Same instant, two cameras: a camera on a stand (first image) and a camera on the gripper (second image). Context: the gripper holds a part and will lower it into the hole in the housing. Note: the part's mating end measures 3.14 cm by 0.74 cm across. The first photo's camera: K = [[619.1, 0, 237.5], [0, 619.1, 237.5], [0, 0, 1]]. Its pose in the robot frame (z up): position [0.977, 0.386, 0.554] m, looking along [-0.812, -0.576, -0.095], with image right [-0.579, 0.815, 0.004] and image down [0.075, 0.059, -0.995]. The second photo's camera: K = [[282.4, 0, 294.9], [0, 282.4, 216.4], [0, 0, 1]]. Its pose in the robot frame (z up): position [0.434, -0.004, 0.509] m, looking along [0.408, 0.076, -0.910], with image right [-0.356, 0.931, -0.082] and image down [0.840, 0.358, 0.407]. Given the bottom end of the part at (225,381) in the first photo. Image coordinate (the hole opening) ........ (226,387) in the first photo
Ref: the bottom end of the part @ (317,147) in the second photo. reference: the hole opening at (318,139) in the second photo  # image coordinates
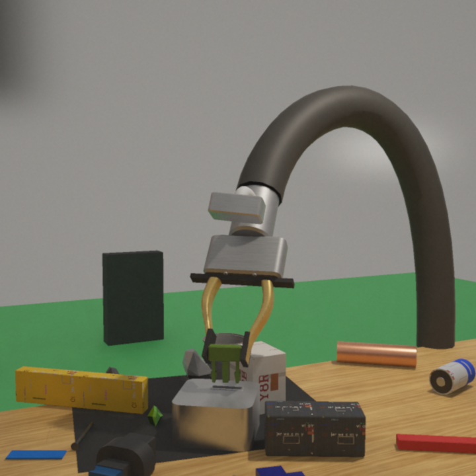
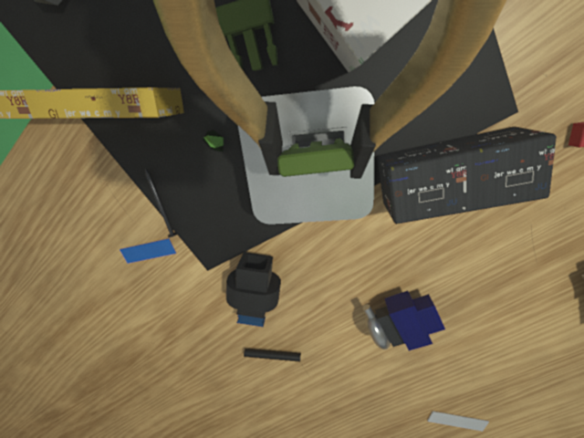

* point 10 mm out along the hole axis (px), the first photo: (226,378)
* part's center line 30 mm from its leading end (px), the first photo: (225,354)
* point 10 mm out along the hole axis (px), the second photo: (317,142)
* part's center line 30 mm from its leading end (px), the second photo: (315,158)
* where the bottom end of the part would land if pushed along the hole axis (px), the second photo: (317,145)
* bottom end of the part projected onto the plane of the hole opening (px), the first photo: (225,388)
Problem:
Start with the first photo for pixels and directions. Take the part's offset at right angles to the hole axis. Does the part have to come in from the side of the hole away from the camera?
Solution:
No
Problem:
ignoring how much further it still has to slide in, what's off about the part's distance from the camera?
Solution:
it's too close
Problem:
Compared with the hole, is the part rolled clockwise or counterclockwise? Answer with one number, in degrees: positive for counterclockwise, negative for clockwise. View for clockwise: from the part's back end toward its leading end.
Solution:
+2
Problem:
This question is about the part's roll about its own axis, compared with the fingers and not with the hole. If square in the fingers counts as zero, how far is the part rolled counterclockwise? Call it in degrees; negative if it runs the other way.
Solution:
+9
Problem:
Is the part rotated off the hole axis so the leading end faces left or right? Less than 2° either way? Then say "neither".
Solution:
neither
